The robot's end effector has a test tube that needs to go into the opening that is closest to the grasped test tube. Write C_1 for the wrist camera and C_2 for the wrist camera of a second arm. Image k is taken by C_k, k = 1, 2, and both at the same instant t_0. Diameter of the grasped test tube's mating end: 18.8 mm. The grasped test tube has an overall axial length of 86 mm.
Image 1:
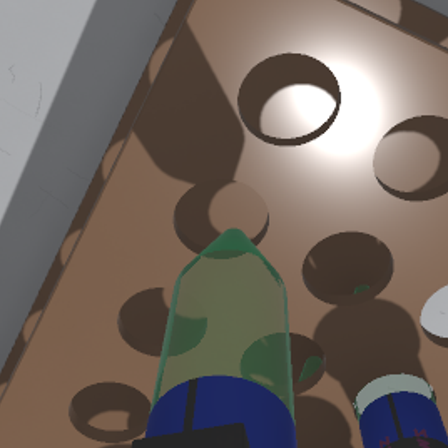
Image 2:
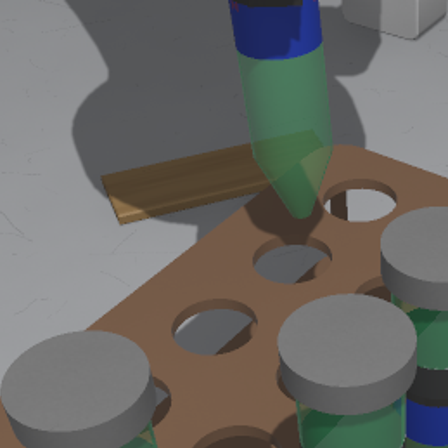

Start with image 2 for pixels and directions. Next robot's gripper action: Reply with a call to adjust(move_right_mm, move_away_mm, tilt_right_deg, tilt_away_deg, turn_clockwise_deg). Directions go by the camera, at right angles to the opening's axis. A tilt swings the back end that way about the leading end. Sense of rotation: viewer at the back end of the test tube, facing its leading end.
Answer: adjust(-3.2, -3.1, 2, -4, 0)
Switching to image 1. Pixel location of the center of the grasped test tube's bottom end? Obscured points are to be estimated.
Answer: [233, 238]
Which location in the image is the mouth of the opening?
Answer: [221, 220]
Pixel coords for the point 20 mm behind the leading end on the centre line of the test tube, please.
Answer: [229, 311]
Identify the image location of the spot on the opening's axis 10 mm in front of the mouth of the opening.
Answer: [221, 251]
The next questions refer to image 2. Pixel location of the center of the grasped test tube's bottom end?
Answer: [301, 213]
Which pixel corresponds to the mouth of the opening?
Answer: [292, 258]
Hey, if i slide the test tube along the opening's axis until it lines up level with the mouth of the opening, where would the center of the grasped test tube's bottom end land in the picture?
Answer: [304, 250]
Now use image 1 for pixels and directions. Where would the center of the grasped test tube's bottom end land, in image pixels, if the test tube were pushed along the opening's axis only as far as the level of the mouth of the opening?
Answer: [232, 204]
